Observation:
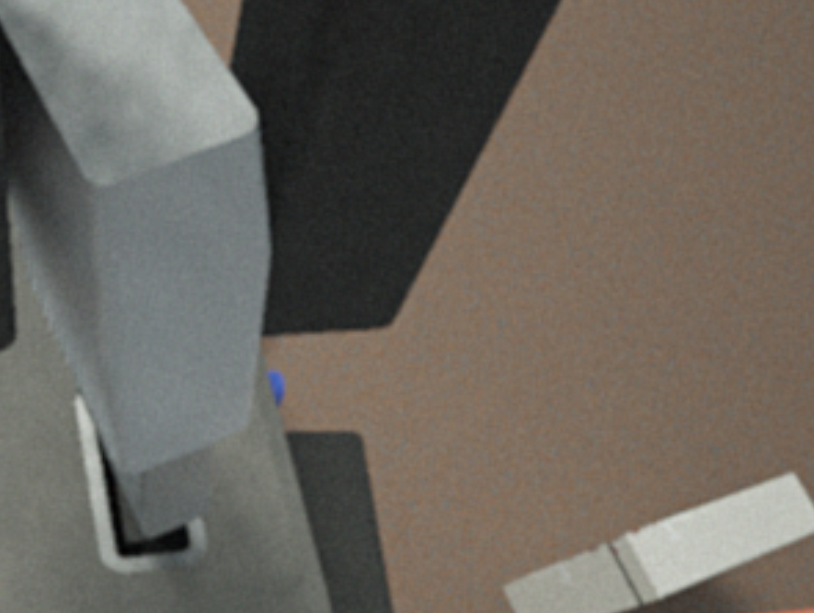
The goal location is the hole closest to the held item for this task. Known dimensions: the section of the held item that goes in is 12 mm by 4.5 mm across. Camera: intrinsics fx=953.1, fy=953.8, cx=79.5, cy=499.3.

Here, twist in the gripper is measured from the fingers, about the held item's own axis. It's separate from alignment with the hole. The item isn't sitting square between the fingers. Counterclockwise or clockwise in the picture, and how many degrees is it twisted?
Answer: Counterclockwise, 17°
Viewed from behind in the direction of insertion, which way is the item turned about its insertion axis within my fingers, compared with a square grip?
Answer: Anticlockwise
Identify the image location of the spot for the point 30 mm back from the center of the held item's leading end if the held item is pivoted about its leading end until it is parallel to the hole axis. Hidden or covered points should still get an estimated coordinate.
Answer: [197, 76]
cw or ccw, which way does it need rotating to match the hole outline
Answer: cw
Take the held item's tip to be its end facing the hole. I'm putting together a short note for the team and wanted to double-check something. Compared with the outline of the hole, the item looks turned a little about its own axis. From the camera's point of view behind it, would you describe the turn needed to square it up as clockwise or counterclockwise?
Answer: Clockwise
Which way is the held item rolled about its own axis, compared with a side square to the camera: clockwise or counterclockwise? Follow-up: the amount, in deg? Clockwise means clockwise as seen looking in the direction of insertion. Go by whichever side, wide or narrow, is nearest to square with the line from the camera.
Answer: counterclockwise, 19 degrees
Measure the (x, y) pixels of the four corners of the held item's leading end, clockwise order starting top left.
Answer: [77, 393], [137, 369], [211, 514], [146, 540]
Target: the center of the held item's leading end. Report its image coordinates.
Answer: [141, 451]
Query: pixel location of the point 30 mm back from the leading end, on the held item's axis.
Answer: [112, 82]
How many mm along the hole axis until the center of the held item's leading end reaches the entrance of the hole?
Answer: 2.8 mm
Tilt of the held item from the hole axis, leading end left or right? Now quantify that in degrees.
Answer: right, 6 degrees
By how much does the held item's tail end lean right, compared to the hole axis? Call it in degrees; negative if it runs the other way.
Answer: -6
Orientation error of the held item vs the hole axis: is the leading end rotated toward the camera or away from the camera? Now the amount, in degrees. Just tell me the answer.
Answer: away, 1 degree
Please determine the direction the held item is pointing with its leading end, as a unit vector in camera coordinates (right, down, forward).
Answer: [0.10, 0.42, 0.90]
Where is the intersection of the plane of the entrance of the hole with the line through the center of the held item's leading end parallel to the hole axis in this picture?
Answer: [139, 470]
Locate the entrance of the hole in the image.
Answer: [139, 470]
